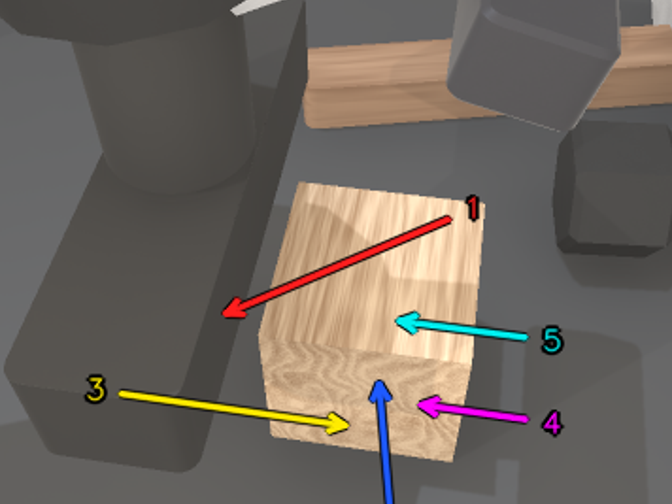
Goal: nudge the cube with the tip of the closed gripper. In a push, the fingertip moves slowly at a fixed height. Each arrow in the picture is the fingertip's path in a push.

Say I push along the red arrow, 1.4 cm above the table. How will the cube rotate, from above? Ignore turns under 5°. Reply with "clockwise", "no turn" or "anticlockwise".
anticlockwise
